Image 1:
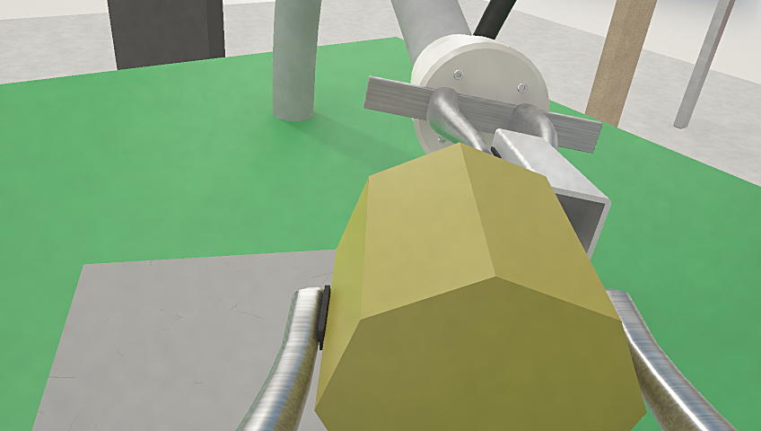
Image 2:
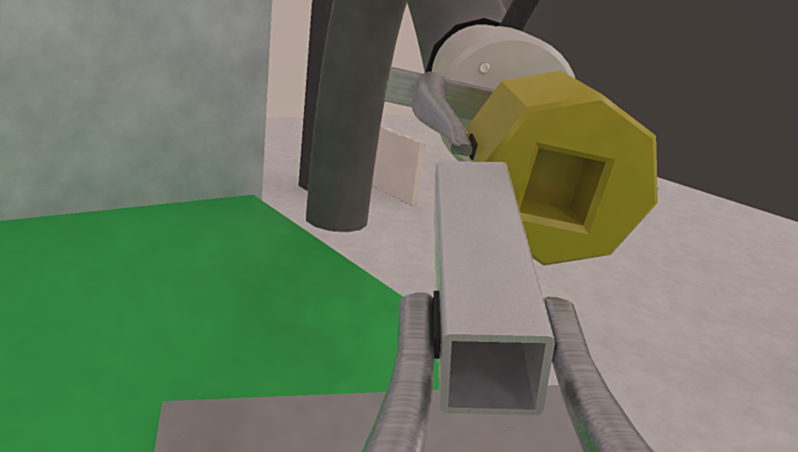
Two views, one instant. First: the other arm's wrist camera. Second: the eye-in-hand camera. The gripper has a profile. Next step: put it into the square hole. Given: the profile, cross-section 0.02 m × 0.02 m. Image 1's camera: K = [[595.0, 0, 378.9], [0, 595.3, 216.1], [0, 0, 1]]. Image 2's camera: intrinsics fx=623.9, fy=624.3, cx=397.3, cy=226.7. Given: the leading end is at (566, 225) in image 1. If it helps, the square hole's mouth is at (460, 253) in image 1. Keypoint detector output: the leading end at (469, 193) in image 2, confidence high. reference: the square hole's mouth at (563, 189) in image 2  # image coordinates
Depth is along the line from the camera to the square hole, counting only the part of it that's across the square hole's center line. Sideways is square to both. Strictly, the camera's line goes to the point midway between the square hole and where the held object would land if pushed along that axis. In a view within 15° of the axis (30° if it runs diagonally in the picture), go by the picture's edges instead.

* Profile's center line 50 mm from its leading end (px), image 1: (526, 174)
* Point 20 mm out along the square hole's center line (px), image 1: (453, 213)
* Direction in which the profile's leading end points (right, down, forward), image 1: [-0.01, 0.35, -0.94]
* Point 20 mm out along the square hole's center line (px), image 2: (580, 211)
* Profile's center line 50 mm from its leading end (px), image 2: (484, 301)
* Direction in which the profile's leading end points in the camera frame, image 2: [0.03, -0.51, 0.86]
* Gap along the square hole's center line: 17.6 mm
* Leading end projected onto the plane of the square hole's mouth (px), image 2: (463, 175)
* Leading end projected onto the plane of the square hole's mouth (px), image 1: (584, 260)

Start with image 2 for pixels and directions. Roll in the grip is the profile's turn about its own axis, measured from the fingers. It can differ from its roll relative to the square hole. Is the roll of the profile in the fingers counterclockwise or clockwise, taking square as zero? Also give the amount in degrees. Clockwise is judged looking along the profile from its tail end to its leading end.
Counterclockwise, 1.0°

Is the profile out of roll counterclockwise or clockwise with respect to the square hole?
Counterclockwise

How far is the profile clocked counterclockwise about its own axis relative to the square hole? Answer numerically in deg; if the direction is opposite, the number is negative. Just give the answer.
12.2

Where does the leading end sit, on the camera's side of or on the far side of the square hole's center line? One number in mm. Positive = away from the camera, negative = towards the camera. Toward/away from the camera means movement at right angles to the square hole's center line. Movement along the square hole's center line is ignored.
-20.1

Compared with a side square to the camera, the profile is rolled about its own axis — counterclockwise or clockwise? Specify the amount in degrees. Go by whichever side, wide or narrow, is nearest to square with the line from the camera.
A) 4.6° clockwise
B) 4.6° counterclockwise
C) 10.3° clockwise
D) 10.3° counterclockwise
C

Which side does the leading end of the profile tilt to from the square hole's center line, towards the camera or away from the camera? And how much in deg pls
Towards, 7.0°

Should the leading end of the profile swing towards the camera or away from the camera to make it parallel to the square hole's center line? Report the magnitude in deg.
Away, 7.0°

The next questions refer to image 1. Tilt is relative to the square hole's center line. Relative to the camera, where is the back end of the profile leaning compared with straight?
Away from the camera
